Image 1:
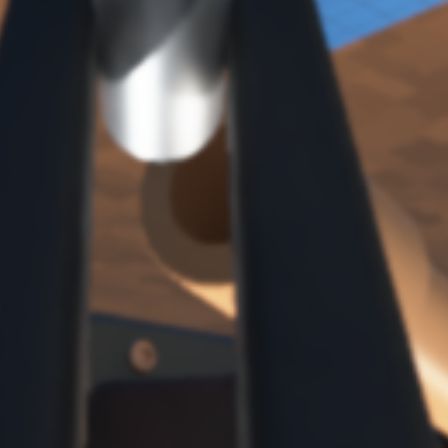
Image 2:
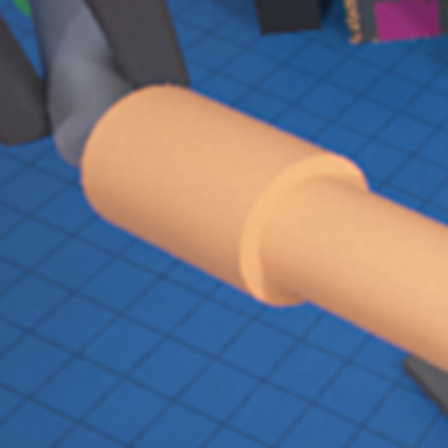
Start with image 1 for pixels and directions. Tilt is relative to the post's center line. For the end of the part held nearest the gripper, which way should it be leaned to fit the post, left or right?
left
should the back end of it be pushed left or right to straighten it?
left
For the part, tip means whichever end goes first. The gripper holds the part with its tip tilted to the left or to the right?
The tip is tilted to the left.
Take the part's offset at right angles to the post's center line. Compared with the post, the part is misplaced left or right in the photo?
Right
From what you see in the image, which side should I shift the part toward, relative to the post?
The left
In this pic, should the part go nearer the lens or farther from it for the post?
Farther
